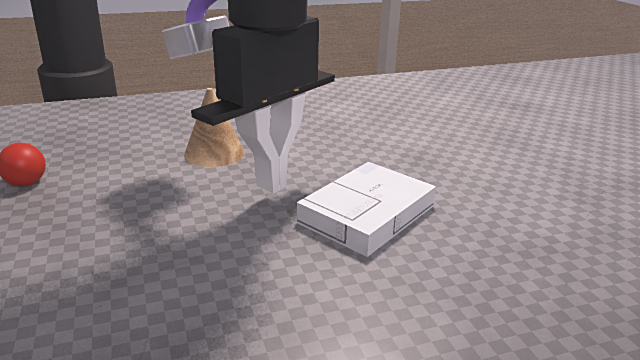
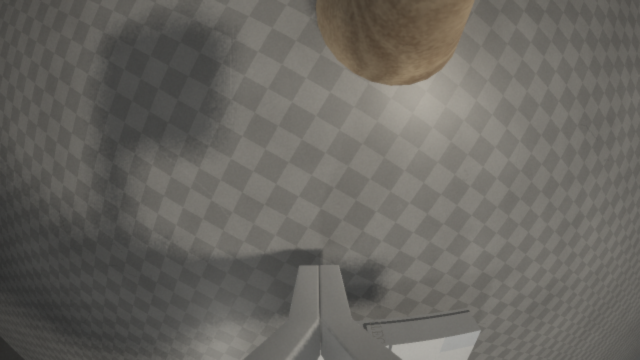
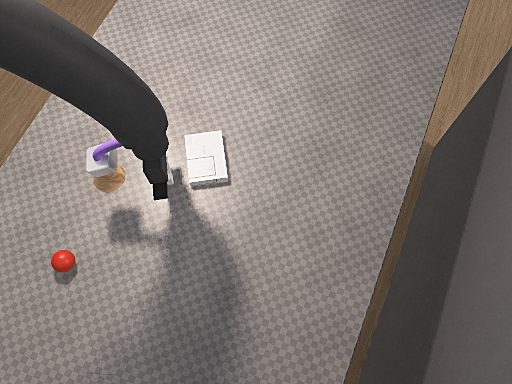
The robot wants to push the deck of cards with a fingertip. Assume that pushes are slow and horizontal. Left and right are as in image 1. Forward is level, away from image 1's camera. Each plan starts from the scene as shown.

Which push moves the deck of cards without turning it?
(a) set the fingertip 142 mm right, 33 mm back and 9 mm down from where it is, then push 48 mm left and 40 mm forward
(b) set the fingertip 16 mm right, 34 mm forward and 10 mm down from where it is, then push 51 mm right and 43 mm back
(b)
